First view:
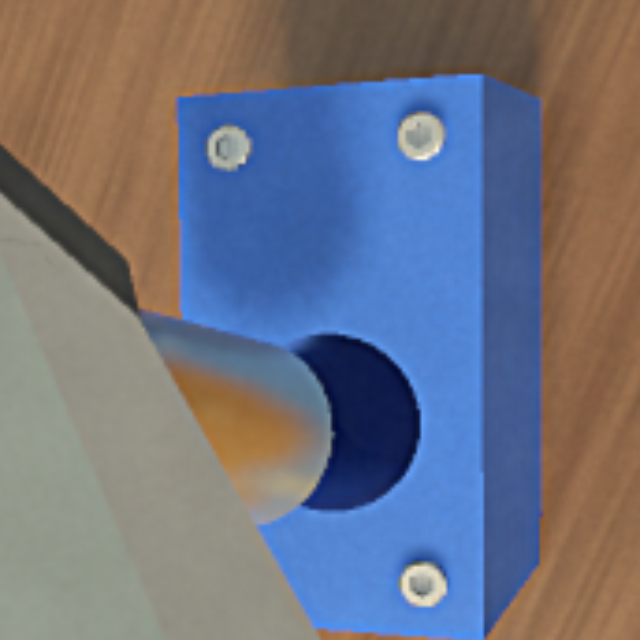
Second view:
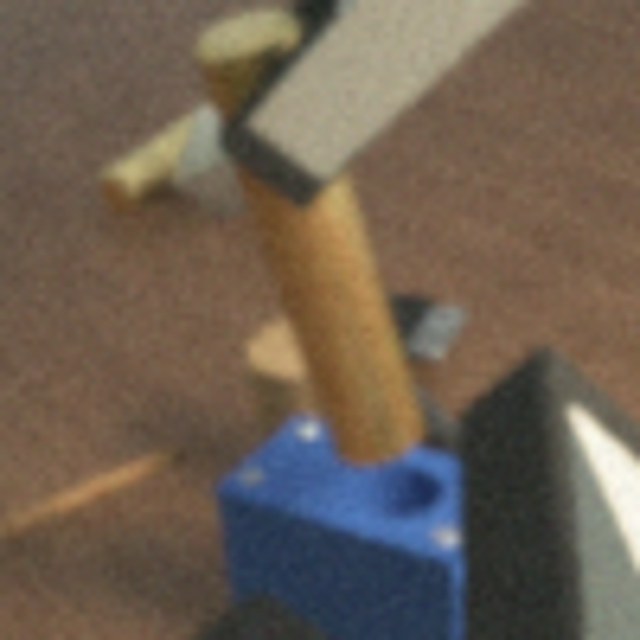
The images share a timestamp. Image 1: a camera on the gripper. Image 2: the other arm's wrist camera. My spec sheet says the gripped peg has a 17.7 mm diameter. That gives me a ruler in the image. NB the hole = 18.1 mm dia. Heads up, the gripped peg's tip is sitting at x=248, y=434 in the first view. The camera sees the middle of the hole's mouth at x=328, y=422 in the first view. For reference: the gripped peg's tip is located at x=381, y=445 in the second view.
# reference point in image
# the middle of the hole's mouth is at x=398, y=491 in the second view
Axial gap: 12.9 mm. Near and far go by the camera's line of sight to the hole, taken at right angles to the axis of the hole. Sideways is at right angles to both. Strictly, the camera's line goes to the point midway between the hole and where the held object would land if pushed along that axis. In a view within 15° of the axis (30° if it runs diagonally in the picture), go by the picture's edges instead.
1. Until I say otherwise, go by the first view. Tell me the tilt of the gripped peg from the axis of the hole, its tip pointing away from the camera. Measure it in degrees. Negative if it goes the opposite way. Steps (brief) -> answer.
Tip at x=248, y=434
10 mm back along its center line: x=204, y=427
If it were straight, that would be at x=217, y=447
The difference has a component of 4.3 px away from the camera
At about 10.71 px/mm, that's 4.3 / 10.71 = 0.4 mm
Its tail end leans asin(0.4 / 10) = 2° that way, so its tip points toward the camera
Answer: -2

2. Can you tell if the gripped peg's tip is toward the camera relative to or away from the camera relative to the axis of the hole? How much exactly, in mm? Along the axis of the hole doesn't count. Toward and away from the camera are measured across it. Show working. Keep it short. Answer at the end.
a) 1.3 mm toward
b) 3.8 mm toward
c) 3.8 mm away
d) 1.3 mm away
The first view: tip at x=248, y=434, hole at x=328, y=422
The second view: tip at x=381, y=445, hole at x=398, y=491
Let g be the gap along the axis, d the offset away from the first view's camera, and s the offset downward in the first view
s ≈ -2.0 mm
In the first view it looks 7.0 mm out along the axis: 0.26 g + 0.97 d + 0.02 s = 7.0
In the second view it looks 8.7 mm out along the axis: 0.83 g - 0.56 d - 0.09 s = 8.7
Solving: g = 12.8 mm, d = 3.8 mm
Answer: c
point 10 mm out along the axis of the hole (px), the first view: x=302, y=434
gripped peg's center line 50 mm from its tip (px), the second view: x=303, y=211
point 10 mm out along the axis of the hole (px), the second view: x=395, y=447
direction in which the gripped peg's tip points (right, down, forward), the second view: [0.23, 0.73, 0.64]
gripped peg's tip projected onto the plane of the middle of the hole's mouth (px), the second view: x=385, y=502
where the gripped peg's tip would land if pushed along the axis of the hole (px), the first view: x=284, y=419
